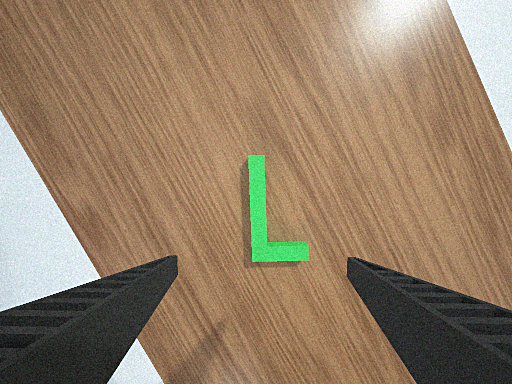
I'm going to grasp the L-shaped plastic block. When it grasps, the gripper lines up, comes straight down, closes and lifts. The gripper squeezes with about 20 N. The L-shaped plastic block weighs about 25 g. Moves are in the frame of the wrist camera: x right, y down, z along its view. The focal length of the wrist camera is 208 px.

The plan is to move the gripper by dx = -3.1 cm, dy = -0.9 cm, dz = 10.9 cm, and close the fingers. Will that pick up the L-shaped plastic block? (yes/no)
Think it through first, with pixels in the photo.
Open fingertips: (187, 219) and (270, 220)
Their height above the table: 0.3 cm
Way in: clear.
The fingers overlap it by 0.9 cm from their tips.
Width at the pads: 1.5 cm
Once gripped, the pads press on it head-on.
Weight: about 25 g
Center of mass: (266, 220), 0.8 cm horizontally from the middle of where it's gripped
The pads can hold that.
Answer: yes

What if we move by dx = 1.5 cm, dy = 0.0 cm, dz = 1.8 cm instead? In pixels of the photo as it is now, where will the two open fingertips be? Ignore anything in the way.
(214, 254) and (359, 255)

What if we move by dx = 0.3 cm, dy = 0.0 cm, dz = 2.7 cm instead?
(197, 250) and (332, 251)

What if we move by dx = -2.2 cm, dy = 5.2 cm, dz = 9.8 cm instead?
(192, 283) and (280, 284)

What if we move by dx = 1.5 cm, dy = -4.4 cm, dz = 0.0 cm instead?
(207, 180) and (377, 180)
